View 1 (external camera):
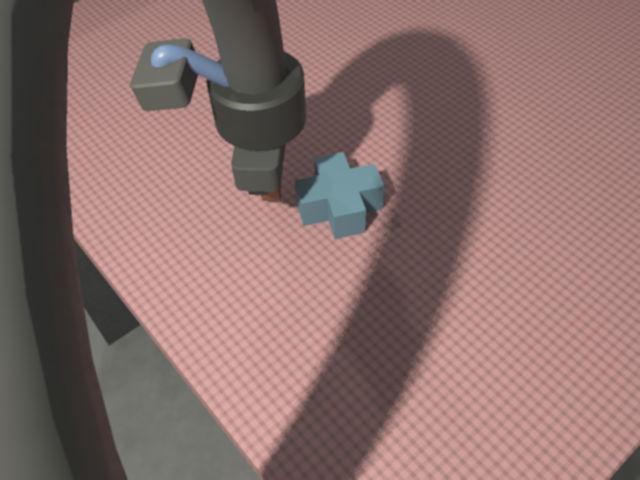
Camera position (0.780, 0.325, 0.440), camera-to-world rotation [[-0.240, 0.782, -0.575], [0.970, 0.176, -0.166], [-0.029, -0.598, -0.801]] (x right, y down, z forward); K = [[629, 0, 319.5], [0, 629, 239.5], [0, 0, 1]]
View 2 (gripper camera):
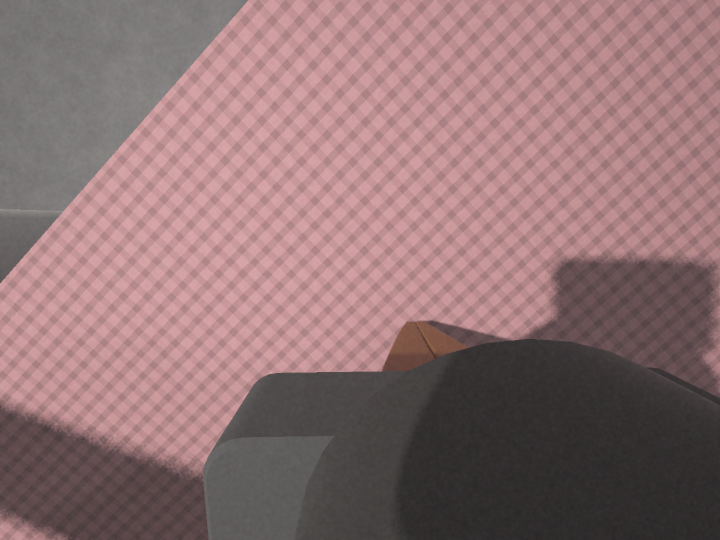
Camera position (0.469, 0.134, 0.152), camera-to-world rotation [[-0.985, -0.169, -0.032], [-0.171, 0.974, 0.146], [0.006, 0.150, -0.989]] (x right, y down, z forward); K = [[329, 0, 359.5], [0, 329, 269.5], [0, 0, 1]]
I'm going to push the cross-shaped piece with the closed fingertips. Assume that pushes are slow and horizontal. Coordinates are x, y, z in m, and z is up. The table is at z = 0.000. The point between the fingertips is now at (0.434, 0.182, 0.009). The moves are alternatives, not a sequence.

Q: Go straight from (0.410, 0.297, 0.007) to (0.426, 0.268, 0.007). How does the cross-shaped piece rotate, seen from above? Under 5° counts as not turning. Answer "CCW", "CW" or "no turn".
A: CW

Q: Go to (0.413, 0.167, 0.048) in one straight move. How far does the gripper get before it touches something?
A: All the way

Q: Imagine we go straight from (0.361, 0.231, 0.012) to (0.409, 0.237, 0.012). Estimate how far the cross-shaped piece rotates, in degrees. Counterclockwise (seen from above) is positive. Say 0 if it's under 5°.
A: 0

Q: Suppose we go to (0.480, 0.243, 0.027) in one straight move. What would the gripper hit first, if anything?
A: The cross-shaped piece

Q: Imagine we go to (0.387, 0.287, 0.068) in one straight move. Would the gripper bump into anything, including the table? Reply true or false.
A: true

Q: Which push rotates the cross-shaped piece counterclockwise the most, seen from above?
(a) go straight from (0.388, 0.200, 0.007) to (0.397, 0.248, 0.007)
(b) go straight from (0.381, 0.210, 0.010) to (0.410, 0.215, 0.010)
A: (b)
